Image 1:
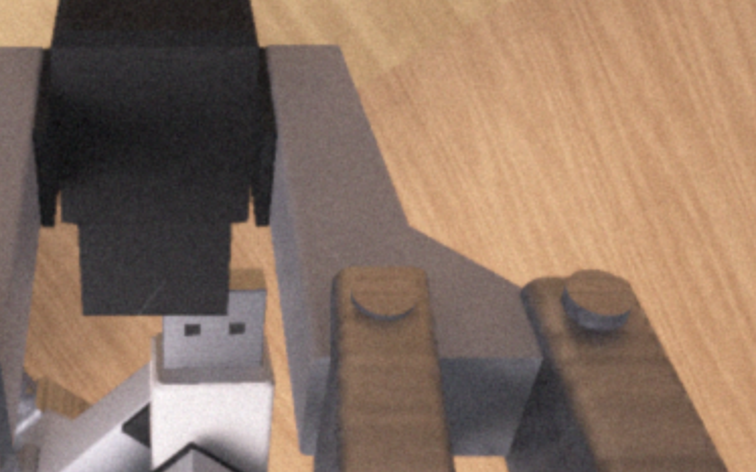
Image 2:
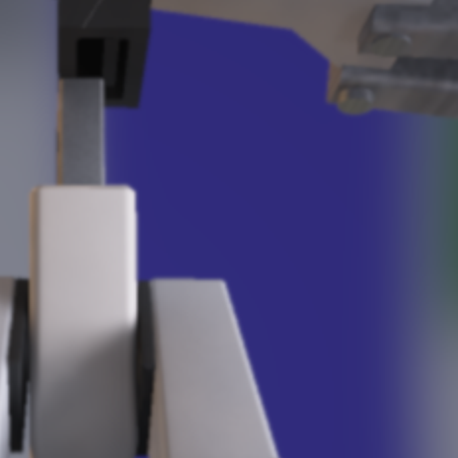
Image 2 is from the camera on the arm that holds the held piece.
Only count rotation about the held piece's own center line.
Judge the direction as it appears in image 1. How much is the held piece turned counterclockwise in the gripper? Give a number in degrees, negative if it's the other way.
+2
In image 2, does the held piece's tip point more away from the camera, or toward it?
Away
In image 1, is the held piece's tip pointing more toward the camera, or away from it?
Toward
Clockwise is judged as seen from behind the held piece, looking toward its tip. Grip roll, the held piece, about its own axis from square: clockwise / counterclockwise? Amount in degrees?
2 degrees clockwise
